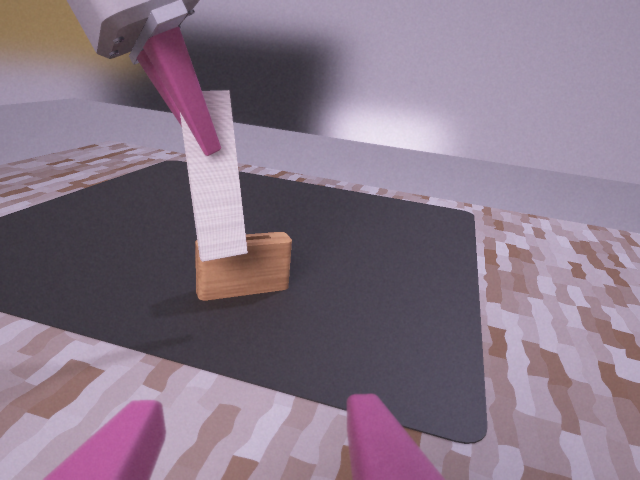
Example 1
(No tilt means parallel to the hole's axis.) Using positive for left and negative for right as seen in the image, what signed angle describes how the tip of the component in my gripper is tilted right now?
-8°
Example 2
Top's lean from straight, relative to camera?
11° away from the camera.
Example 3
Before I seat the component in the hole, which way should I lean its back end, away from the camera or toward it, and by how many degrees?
Toward the camera, by 11 degrees.
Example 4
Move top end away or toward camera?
toward
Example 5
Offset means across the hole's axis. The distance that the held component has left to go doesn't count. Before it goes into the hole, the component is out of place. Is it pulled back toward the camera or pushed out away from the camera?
Pulled back
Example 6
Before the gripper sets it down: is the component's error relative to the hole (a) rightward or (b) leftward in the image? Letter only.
b
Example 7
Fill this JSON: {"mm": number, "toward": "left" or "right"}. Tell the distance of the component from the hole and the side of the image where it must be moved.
{"mm": 16.4, "toward": "right"}
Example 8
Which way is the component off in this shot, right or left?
It's off to the left.
